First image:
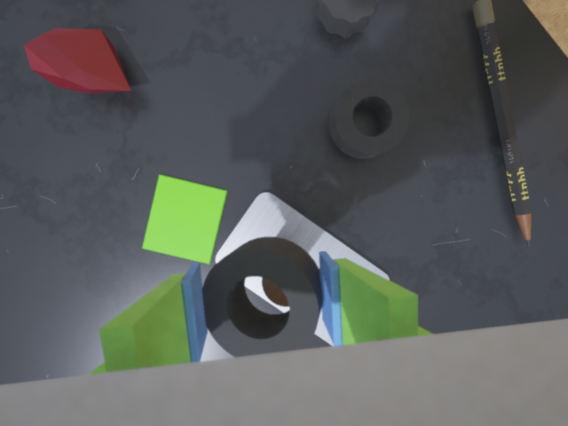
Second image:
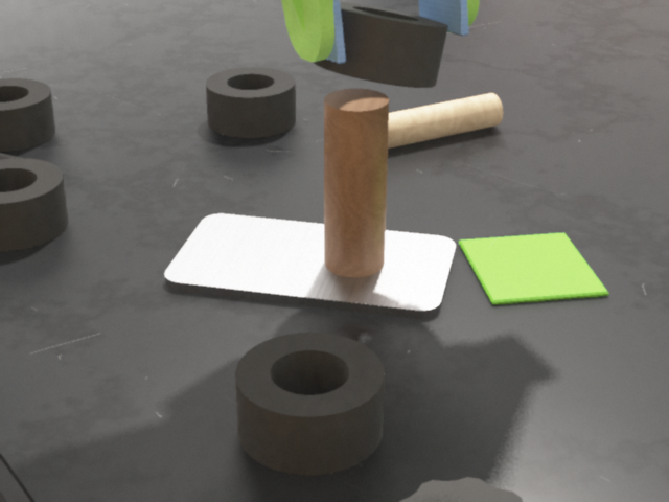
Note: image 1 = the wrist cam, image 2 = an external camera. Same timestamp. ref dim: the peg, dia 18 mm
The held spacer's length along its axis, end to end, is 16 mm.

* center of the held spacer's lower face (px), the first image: [271, 287]
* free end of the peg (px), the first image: [287, 281]
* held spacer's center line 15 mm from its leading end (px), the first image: [258, 306]
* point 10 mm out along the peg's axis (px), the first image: [288, 289]
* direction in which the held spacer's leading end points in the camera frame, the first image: [0.21, -0.14, 0.97]
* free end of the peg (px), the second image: [356, 99]
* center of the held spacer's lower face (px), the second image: [374, 73]
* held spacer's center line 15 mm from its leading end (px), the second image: [384, 19]
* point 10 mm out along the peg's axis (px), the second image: [357, 64]
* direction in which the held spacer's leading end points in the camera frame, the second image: [-0.18, 0.94, 0.28]
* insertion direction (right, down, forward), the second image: [0.00, 0.88, 0.47]
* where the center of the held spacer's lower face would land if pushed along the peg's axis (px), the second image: [373, 96]
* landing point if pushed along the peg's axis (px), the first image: [271, 282]
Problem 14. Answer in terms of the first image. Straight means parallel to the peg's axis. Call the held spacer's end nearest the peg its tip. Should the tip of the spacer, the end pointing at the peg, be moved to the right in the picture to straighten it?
No
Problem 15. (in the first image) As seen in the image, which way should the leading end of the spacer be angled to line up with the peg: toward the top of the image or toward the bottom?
bottom
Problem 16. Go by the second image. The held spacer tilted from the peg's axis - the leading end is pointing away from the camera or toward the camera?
toward
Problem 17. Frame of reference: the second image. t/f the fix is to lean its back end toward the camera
true
